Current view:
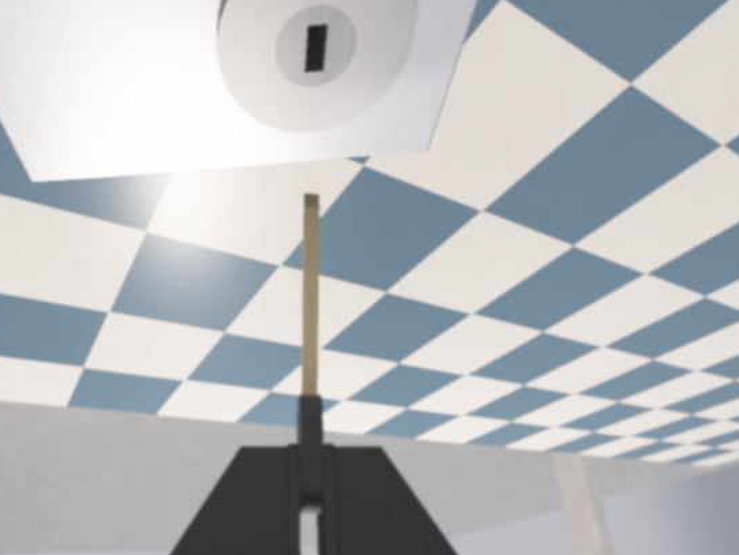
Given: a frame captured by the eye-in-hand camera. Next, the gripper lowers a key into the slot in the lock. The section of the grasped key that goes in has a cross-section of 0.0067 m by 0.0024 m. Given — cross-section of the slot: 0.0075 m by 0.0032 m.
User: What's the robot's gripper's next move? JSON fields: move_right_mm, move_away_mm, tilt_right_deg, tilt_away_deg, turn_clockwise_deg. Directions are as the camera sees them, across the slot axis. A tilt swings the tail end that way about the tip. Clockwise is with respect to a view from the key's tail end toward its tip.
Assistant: {"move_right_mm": 4.0, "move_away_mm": -5.4, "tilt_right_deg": 9, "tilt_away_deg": -17, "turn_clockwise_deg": 2}
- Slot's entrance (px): [315, 49]
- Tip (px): [311, 196]
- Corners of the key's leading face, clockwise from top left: [303, 193], [319, 193], [318, 198], [303, 198]
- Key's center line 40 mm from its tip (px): [308, 452]
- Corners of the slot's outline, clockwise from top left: [307, 24], [328, 23], [323, 71], [304, 72]
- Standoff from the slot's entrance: 2.13 cm
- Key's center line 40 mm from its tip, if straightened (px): [345, 437]
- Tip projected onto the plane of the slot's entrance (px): [295, 86]
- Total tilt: 20 deg
